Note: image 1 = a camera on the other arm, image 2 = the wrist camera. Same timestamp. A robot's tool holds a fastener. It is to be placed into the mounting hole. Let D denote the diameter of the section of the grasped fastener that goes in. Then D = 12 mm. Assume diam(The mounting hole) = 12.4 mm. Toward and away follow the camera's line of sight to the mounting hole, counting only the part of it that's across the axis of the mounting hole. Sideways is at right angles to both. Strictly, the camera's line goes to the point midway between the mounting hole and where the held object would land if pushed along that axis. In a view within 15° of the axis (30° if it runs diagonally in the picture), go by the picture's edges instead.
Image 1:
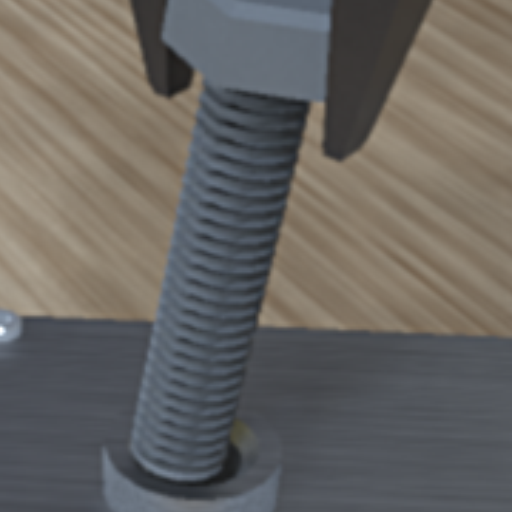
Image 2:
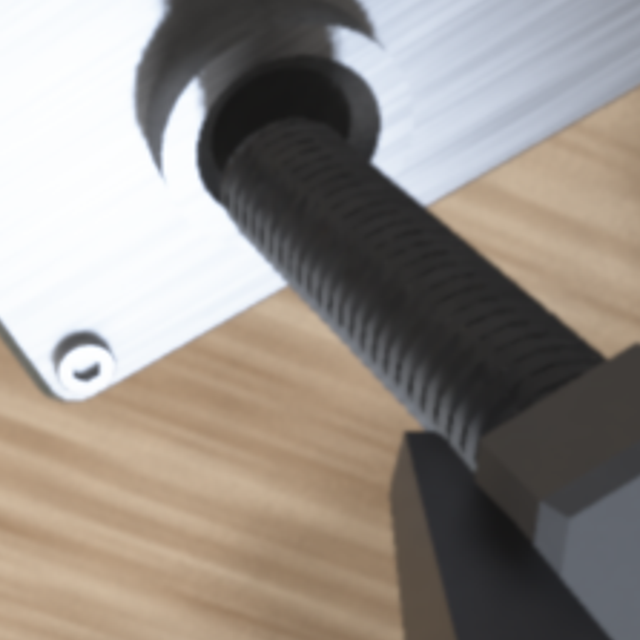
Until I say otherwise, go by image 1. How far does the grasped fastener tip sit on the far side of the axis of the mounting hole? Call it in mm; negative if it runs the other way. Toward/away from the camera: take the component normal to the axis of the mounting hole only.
-2.7
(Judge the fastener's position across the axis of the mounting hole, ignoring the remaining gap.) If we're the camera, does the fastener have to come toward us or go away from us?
away from us
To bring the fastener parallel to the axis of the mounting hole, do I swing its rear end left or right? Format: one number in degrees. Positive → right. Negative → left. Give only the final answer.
-7
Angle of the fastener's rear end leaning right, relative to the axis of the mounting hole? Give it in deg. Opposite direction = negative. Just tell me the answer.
7
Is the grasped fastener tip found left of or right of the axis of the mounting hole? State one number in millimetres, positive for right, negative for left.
-1.9
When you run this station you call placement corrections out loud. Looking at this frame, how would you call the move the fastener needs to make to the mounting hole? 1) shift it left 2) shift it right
2
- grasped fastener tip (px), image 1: [177, 452]
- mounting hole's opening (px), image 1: [193, 445]
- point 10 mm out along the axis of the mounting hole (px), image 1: [198, 378]
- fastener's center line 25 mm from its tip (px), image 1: [215, 278]
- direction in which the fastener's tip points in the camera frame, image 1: [-0.14, 0.78, 0.61]
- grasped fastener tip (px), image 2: [282, 179]
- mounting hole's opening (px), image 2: [287, 141]
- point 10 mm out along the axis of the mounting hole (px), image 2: [323, 192]
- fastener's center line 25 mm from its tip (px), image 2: [414, 302]
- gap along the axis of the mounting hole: 0.8 mm
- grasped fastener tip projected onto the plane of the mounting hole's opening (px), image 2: [280, 175]
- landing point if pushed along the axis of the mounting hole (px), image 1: [176, 457]
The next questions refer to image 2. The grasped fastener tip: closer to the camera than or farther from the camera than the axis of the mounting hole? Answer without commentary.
farther
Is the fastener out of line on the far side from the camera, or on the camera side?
On the far side from the camera, 2.6 mm.
